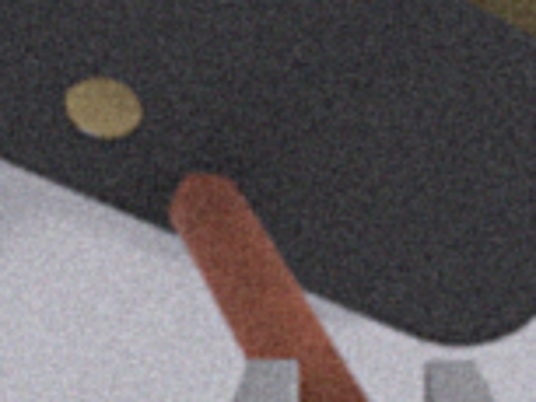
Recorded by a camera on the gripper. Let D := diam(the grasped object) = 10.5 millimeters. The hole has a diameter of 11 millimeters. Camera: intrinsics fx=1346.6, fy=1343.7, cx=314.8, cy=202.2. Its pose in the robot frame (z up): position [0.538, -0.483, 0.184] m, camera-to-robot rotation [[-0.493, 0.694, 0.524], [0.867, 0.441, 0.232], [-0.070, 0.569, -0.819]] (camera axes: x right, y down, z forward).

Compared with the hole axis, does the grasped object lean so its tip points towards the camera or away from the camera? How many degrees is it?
7.5° away
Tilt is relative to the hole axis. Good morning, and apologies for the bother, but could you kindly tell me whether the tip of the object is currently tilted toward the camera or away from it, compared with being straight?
Away
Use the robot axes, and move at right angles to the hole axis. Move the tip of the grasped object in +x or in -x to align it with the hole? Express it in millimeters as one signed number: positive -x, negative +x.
+4
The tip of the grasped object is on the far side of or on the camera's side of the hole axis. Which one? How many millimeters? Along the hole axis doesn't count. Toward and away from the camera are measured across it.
9 mm to the far side
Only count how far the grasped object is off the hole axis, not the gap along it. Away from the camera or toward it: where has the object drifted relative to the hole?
Away from it
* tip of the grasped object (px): (192, 184)
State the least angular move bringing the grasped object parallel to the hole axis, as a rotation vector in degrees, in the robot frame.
[18, 13, -1]
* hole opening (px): (102, 113)
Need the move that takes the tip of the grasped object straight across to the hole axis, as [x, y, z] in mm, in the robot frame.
[-4.2, -16.3, 1.3]
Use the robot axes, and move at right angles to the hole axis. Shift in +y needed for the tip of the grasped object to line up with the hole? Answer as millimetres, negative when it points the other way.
-16
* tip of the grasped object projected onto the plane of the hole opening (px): (193, 180)
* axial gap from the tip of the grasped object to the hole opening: 1 mm
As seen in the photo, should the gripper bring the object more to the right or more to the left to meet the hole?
It should bring it more to the left.
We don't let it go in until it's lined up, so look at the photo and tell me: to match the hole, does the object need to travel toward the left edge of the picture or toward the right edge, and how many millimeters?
Toward the left edge, 14 mm
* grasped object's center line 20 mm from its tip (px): (236, 260)
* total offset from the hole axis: 17 mm
